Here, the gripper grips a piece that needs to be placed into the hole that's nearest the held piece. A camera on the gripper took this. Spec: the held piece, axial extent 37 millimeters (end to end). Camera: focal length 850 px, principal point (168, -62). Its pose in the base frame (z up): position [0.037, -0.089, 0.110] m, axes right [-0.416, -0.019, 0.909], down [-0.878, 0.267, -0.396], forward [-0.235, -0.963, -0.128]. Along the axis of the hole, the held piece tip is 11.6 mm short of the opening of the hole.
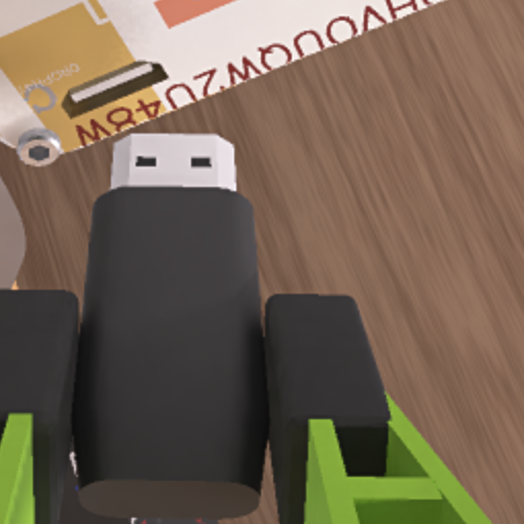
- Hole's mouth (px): (111, 87)
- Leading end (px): (173, 145)
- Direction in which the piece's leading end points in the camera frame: [0.02, -0.59, 0.81]
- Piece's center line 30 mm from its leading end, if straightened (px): (215, 397)
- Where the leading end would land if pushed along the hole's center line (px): (162, 78)

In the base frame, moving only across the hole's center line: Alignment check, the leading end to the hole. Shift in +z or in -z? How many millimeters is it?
-z, 6.4 mm

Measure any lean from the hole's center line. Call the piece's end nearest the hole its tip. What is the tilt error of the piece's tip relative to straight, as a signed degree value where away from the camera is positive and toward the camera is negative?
-3°

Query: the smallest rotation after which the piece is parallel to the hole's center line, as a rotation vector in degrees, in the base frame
[8, 3, 0]

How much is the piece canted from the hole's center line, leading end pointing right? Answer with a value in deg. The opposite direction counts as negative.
8

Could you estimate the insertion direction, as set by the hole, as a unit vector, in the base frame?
[0.33, -0.94, 0.00]

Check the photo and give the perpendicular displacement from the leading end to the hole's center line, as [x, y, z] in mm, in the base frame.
[1.8, 0.6, -6.4]

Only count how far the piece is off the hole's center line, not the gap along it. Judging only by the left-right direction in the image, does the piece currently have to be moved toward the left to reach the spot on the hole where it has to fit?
Yes

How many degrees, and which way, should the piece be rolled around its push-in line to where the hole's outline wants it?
24° counterclockwise.

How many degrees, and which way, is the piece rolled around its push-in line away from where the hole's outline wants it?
24° clockwise.
